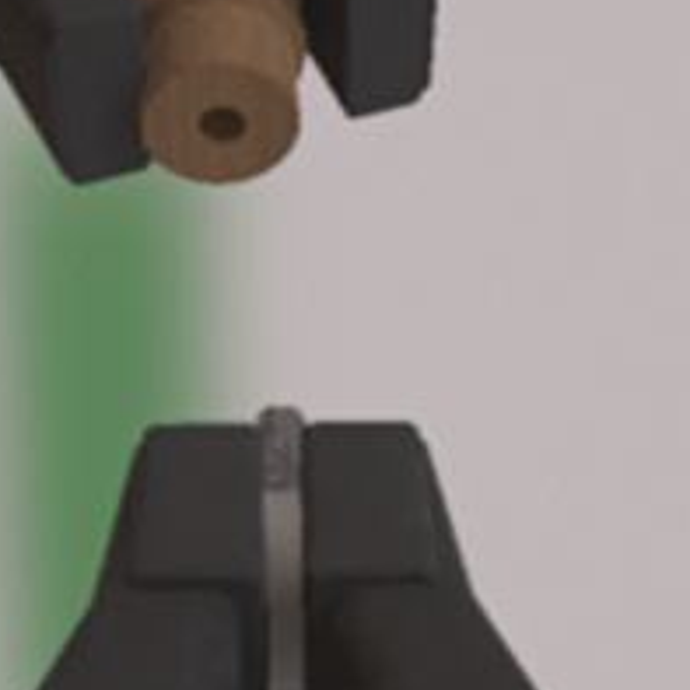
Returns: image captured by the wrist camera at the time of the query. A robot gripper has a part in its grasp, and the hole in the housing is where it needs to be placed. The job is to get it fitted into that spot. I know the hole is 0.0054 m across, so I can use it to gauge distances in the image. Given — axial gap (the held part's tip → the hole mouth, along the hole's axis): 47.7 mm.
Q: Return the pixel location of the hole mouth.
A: (221, 126)
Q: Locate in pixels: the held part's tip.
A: (281, 419)
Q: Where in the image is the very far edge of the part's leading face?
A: (282, 436)
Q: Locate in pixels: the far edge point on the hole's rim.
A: (222, 144)
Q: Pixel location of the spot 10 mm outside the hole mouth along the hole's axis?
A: (224, 185)
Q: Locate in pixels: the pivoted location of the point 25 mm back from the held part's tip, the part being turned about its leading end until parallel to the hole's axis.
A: (300, 642)
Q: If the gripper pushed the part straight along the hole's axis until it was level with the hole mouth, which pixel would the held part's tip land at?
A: (253, 98)
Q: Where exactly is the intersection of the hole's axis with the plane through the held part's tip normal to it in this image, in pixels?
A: (241, 448)
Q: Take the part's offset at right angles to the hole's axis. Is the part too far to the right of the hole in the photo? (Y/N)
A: Y
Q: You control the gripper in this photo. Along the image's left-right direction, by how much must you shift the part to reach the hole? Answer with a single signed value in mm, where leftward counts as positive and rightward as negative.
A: +4.0 mm
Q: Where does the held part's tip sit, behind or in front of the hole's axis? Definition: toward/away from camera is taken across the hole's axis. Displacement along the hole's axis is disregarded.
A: in front
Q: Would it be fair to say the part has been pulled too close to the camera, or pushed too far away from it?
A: pulled
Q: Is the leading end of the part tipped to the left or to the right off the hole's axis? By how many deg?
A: right, 3°
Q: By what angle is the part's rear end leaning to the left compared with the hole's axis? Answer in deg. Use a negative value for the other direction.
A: 3
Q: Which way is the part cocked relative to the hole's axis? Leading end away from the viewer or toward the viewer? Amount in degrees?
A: away, 3°
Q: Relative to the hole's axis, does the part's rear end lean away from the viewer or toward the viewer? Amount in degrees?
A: toward, 3°
